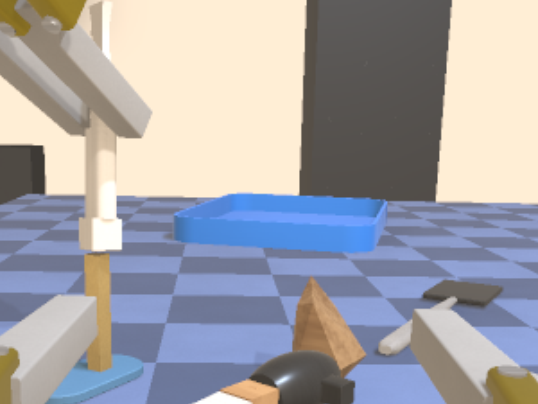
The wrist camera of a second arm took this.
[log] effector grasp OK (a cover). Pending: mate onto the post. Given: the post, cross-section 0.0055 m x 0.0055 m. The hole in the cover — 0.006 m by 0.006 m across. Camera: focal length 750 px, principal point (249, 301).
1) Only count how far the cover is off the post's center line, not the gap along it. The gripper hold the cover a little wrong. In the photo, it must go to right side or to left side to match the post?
Left side

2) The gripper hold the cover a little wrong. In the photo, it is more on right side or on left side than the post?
Right side

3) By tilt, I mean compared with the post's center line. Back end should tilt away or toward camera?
toward

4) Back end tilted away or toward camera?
away

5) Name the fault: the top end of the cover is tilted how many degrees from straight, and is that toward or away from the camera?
6.6 degrees away from the camera
